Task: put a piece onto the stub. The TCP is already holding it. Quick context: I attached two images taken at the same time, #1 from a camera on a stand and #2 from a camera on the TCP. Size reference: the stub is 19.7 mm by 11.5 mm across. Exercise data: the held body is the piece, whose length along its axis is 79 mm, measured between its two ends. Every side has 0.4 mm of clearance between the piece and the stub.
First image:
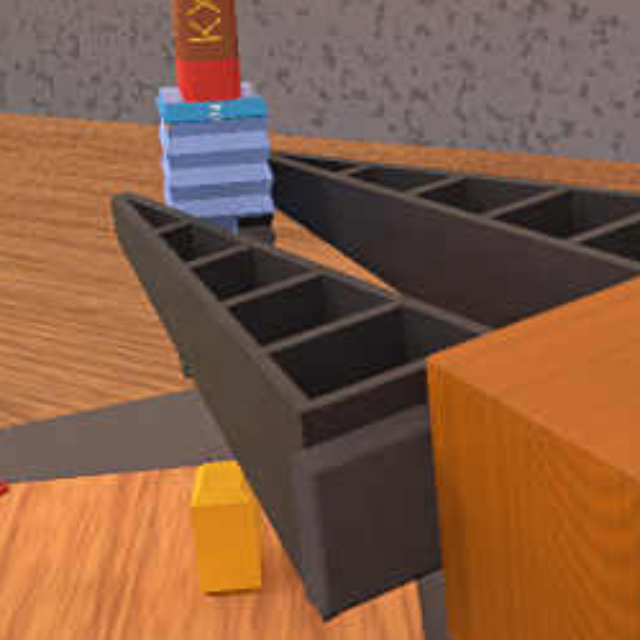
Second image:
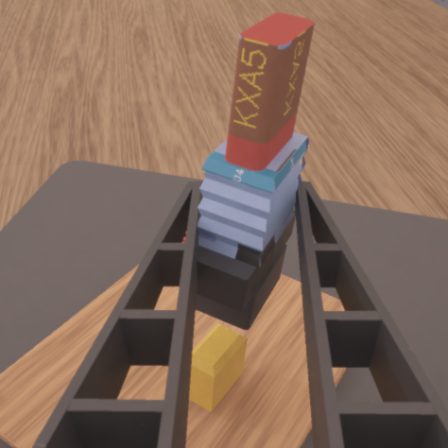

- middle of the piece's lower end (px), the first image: (228,355)
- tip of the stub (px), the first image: (222,475)
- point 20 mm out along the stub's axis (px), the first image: (210,373)
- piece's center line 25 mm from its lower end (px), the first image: (218,224)
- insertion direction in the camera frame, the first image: [0.10, 0.96, 0.24]
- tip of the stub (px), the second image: (216,344)
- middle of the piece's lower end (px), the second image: (237,291)
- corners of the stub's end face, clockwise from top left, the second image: (220,325), (239,335), (212,366), (192,354)
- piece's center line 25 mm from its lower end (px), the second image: (247,224)
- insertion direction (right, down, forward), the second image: [-0.07, 0.83, 0.56]
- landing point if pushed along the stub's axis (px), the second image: (231,343)
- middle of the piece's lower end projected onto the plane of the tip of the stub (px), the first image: (241,467)

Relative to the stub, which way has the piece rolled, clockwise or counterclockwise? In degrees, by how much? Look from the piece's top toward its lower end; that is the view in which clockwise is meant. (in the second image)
8° counterclockwise

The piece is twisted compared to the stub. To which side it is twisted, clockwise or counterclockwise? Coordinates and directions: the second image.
Counterclockwise

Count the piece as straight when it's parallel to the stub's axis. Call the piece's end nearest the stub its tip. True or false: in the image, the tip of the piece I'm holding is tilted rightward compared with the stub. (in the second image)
False

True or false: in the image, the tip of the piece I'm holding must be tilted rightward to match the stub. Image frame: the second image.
True

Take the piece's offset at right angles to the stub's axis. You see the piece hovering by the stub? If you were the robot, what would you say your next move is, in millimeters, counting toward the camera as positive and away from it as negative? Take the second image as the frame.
+1.3 mm

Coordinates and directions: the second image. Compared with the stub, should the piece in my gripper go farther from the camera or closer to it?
It should go closer to the camera.

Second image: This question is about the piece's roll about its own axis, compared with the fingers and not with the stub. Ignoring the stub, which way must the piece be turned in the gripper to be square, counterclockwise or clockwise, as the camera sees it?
It must be turned counterclockwise in the gripper.

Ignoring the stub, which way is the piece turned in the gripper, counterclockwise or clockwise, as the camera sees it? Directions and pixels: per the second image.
It's turned clockwise in the gripper.

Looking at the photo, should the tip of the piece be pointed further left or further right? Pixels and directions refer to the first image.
It should be pointed further right.

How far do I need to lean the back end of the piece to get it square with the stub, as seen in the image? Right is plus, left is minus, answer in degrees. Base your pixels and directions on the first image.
-2°

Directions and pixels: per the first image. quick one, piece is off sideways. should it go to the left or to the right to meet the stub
to the left

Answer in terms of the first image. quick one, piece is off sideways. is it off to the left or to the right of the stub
to the right
